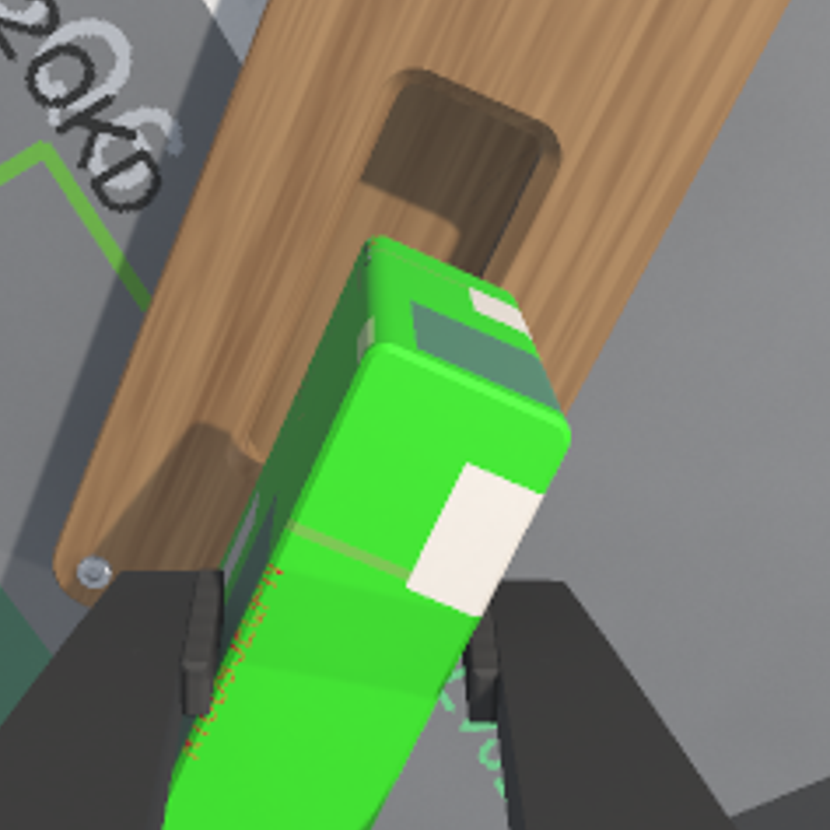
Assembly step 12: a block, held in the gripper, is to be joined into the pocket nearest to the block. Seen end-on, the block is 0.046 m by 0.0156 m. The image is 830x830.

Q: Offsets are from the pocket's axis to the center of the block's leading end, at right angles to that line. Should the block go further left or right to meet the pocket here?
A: right
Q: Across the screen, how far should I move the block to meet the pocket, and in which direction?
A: 2.0 mm to the right
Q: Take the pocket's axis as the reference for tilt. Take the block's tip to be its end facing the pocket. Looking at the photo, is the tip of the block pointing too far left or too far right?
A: It's pointing too far left.
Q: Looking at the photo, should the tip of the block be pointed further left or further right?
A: It should be pointed further right.
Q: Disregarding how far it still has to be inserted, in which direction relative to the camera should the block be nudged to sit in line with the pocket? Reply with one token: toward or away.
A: toward
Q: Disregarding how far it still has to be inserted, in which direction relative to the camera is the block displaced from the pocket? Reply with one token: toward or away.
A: away
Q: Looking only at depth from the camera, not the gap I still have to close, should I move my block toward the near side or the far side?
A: Toward the near side.
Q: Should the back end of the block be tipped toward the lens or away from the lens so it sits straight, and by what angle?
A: Away from the lens, 7°
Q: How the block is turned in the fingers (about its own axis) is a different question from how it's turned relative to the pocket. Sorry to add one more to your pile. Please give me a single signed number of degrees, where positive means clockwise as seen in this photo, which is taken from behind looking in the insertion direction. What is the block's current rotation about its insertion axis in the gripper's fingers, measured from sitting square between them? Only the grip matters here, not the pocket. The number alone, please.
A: 23
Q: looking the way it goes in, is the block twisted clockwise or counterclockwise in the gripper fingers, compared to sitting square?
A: clockwise
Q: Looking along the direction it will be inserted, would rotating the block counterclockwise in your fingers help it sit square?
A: Yes
